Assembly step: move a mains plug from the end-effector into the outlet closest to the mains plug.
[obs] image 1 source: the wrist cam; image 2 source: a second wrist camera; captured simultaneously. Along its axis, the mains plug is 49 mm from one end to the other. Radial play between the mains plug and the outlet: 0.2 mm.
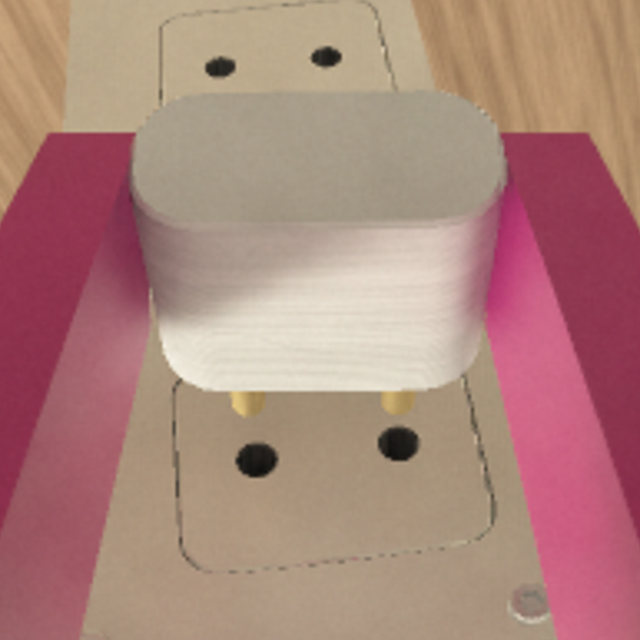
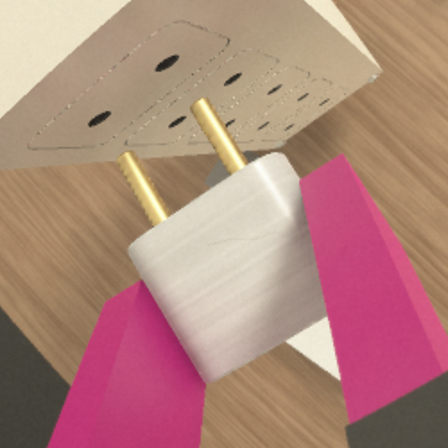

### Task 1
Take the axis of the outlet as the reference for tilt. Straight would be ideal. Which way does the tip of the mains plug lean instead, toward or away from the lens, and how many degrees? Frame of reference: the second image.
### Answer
Away from the lens, 3°
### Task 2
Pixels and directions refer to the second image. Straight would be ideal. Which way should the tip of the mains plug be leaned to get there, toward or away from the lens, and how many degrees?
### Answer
Toward the lens, 3°
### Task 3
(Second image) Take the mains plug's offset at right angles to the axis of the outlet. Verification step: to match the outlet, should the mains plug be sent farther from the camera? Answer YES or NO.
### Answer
NO
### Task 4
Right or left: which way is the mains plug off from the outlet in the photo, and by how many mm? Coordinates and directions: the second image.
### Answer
Right, 0.8 mm
